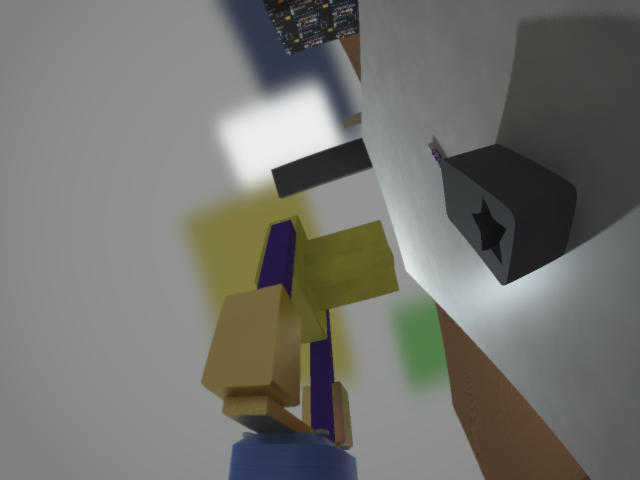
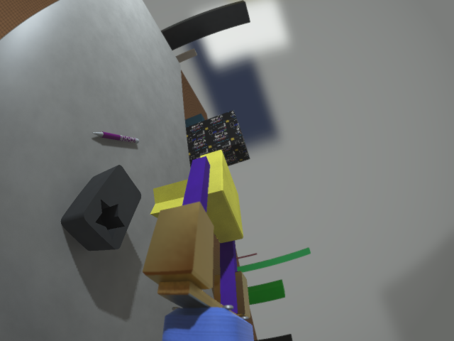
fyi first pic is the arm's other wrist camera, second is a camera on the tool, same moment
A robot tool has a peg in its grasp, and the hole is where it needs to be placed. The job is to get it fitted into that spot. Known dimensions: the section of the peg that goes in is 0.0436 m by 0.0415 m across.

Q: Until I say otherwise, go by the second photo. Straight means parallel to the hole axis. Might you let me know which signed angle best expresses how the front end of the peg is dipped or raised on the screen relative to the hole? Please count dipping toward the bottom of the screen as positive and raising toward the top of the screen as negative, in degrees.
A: -2°
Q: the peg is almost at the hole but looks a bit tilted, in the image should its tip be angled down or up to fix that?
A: its tip should be angled down.
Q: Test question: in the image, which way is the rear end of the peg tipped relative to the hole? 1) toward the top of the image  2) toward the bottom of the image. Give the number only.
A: 2
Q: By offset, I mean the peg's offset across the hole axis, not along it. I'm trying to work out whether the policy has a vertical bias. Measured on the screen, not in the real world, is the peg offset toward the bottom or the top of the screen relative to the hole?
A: Bottom
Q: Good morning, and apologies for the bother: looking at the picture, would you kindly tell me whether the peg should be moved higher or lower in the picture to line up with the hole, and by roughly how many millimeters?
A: Higher, by 4.1 mm
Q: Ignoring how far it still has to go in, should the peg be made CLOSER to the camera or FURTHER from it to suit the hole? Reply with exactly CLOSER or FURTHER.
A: CLOSER
